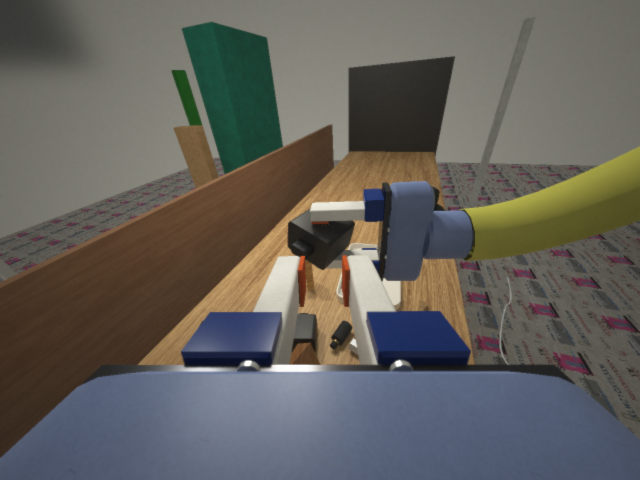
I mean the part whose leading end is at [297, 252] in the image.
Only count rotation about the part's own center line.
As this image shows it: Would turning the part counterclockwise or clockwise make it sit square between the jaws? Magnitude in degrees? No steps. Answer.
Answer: 14.1° counterclockwise

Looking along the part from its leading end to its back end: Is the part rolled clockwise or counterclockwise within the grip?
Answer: Clockwise

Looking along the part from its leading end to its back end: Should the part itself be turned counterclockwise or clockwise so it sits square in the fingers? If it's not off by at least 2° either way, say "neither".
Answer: Counterclockwise
